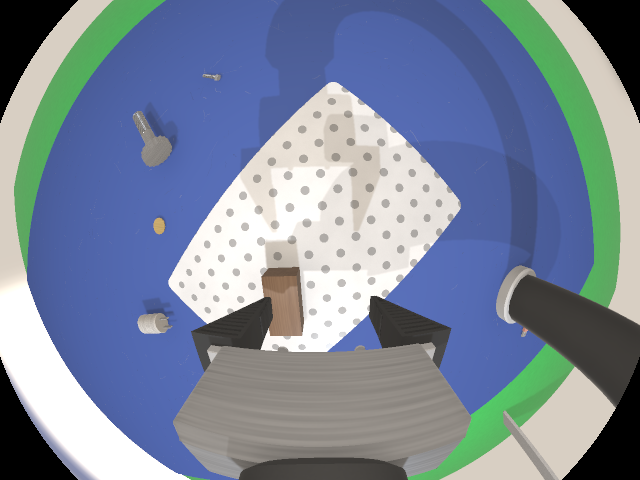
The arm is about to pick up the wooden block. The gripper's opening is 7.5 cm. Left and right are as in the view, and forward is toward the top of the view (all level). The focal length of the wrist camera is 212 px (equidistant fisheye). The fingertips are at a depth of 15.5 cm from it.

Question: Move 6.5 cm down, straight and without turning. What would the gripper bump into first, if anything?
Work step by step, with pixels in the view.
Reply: Path of the gripper's tip: (320, 308) to (320, 280)
Height above the table: 6.5 cm to 0.1 cm
After 3.5 cm, a finger hits the wooden block at (279, 282).
Answer: The wooden block
